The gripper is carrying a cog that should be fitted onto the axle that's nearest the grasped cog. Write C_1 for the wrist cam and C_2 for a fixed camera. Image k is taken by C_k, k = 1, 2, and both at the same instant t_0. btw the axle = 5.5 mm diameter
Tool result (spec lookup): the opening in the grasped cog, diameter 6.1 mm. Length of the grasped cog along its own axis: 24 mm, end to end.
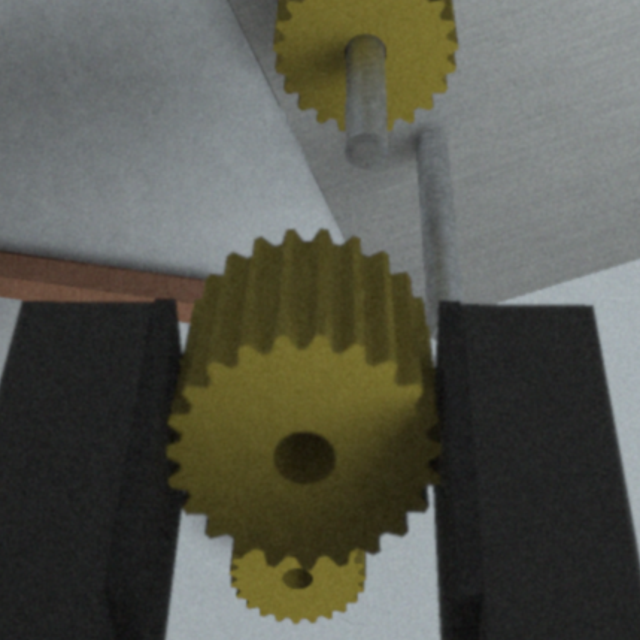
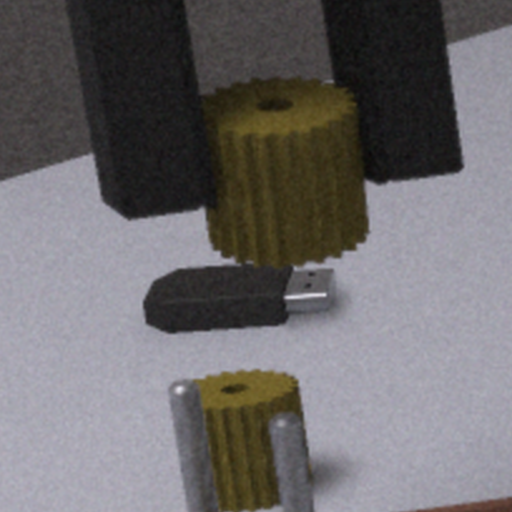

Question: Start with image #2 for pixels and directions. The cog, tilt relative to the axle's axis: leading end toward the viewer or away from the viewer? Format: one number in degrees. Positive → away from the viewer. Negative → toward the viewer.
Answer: 9.6
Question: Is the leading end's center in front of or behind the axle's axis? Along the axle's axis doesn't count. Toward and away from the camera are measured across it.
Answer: Behind
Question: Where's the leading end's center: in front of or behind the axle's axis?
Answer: Behind
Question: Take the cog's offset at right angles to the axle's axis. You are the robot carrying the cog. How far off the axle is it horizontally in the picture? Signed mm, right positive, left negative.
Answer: +5 mm
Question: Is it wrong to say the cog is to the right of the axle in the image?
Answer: No
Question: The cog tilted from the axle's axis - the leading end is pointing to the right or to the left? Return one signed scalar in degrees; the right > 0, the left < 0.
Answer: -1.3
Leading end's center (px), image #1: (309, 337)
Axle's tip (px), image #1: (366, 155)
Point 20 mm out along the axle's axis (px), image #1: (367, 244)
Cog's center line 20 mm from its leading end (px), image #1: (305, 435)
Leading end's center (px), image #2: (289, 235)
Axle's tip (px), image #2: (284, 416)
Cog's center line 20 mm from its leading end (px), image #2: (277, 127)
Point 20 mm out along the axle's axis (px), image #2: (268, 306)
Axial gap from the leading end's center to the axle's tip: 30 mm
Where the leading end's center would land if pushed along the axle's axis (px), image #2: (313, 400)
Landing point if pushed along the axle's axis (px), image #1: (316, 191)
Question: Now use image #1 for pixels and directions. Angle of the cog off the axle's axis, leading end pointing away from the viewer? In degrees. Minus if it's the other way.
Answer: 9.7
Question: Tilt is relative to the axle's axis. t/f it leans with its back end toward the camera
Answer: true
